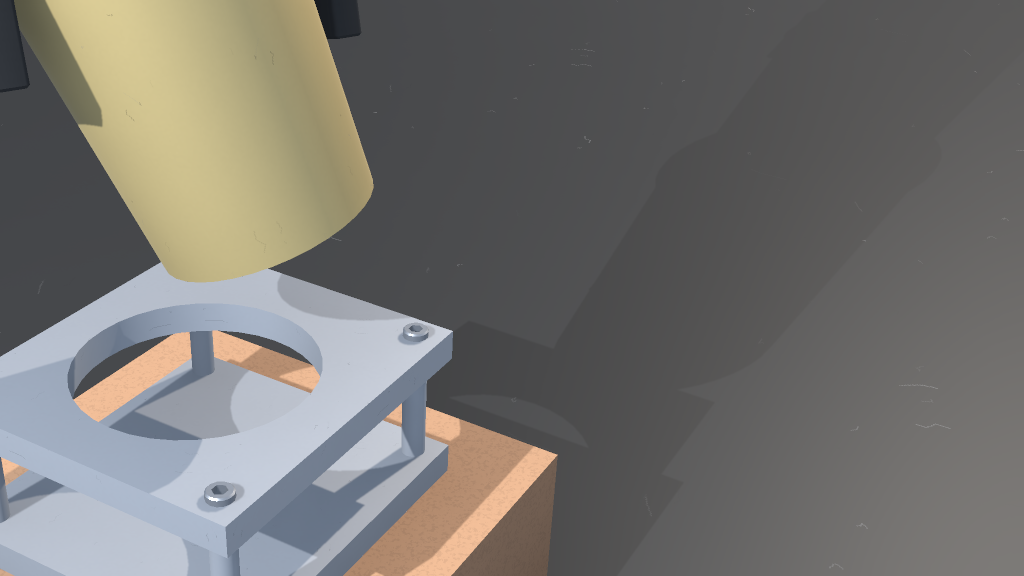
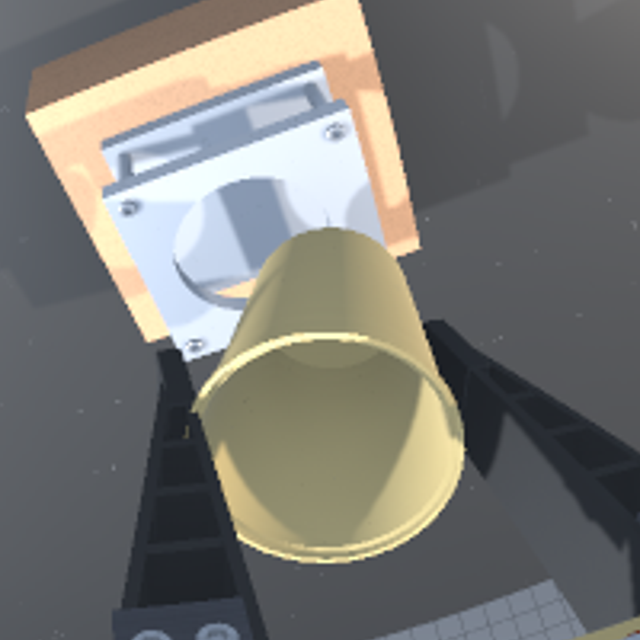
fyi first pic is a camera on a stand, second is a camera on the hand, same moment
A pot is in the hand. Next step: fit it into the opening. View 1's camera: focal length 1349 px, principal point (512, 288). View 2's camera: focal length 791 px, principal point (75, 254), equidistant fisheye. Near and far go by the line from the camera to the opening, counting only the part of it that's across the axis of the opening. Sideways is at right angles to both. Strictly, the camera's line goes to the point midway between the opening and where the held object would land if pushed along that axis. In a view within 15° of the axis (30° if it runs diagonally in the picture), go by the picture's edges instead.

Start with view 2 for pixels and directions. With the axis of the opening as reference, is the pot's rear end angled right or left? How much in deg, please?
10° left
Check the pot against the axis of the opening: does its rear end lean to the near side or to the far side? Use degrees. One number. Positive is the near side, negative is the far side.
19
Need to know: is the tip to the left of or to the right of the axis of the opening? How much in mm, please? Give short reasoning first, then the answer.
Tip at (330, 301), opening at (254, 247)
Gap along the axis ≈ 26.4 mm
Pushed straight in, it lands at (309, 245)
Its miss has a component of 53.9 px right
Scale that way ≈ 3.37 px/mm
Offset = 53.9 / 3.37 = 16.0 mm
So: 16.0 mm right
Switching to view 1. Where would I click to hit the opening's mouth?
(197, 366)
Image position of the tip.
(268, 220)
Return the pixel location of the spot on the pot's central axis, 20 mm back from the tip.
(225, 126)
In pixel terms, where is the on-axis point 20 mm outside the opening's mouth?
(190, 275)
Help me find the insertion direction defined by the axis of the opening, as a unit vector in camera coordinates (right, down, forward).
[-0.05, 0.87, 0.50]
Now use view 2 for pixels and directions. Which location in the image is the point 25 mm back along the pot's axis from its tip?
(329, 344)
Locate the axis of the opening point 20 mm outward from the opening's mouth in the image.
(265, 290)
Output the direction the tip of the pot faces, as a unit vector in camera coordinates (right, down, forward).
[0.30, -0.37, 0.88]
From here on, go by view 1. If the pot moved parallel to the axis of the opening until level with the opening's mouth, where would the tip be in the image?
(273, 338)
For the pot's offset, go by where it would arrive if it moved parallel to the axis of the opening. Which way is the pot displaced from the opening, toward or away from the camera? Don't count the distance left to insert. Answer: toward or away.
away
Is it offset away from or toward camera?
Away
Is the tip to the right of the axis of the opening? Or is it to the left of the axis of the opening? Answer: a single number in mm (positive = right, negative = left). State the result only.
14.8
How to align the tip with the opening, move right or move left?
left
